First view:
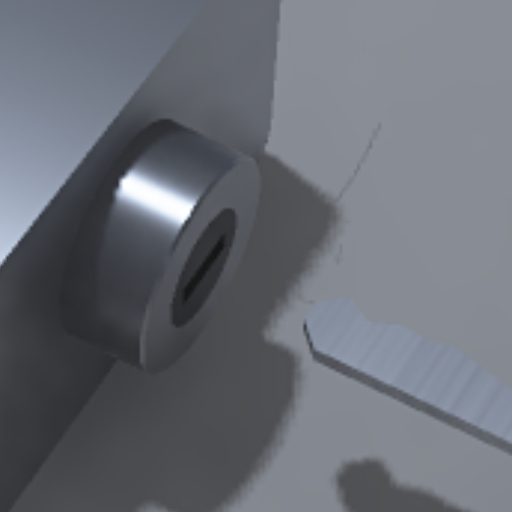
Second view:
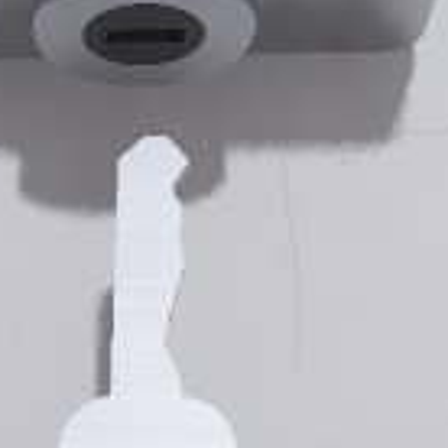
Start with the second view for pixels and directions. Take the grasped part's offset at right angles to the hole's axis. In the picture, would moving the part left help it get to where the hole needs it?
Yes
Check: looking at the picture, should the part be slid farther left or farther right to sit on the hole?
Farther left
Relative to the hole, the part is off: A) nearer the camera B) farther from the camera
B
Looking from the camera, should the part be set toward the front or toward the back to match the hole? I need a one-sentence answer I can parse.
It should be set toward the front.
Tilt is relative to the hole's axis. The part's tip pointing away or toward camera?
away
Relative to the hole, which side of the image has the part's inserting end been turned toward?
Right
